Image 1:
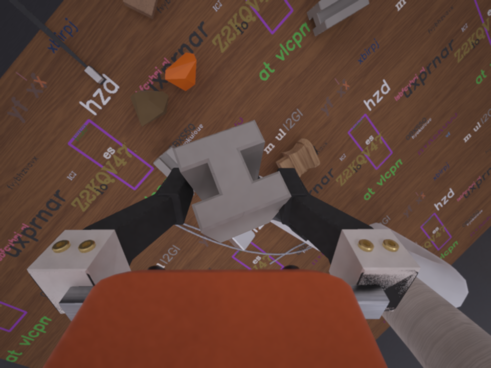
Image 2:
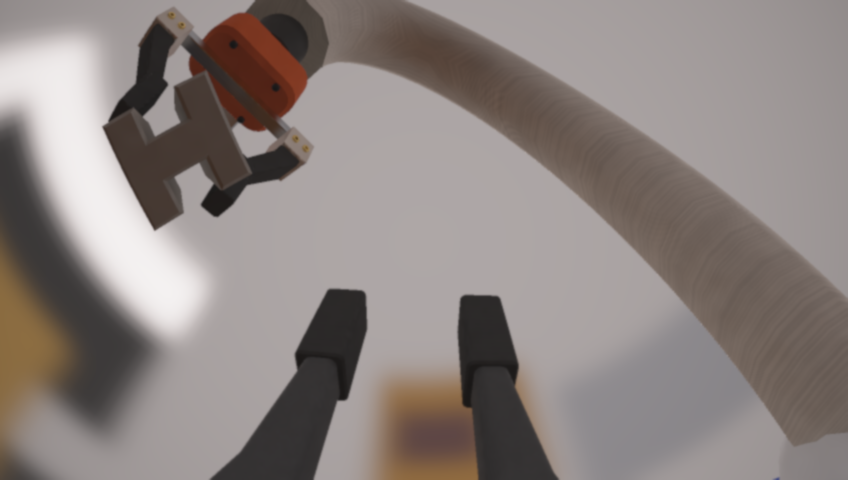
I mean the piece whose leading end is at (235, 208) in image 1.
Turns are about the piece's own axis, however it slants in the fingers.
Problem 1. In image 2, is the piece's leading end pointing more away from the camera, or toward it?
Toward
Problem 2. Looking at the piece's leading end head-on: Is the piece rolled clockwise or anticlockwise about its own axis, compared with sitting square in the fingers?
Clockwise
